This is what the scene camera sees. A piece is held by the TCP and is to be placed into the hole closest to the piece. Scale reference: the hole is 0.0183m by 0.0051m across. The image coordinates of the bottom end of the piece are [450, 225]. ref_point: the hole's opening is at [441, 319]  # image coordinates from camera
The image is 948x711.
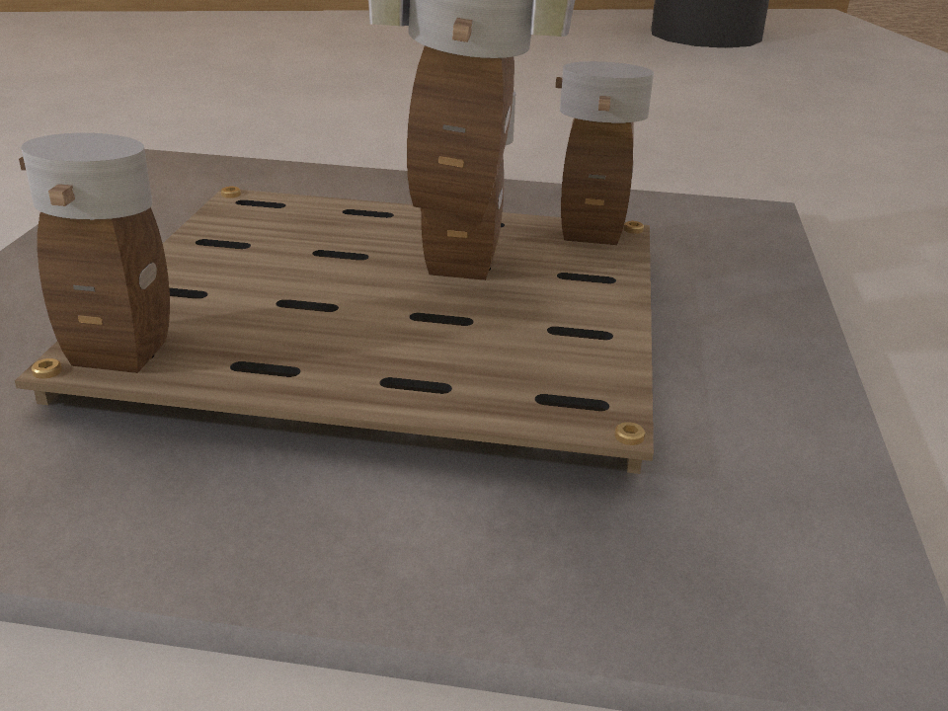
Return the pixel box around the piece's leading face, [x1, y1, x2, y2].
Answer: [425, 218, 476, 232]

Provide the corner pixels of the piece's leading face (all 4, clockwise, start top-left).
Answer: [427, 218], [476, 227], [474, 232], [425, 224]

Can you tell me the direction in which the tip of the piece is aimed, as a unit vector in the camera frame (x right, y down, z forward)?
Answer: [-0.10, 0.77, 0.63]

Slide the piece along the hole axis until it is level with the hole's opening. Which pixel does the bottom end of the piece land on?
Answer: [448, 326]

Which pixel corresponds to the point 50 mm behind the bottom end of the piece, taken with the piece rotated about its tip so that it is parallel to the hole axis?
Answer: [455, 28]

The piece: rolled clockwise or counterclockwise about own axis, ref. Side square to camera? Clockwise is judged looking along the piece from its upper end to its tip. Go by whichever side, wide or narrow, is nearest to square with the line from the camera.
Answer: Clockwise

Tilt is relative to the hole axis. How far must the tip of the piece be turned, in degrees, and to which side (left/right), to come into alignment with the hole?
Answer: 4 degrees, right

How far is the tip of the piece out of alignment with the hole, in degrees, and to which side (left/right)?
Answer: 4 degrees, left

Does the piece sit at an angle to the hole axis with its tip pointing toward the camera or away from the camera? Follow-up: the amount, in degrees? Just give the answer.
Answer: Away, 9°

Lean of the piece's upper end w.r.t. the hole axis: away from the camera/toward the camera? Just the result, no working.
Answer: Toward

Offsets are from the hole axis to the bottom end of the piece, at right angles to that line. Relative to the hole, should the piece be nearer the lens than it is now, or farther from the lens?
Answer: Farther

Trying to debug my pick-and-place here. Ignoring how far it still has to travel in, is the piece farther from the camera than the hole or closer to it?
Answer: Closer
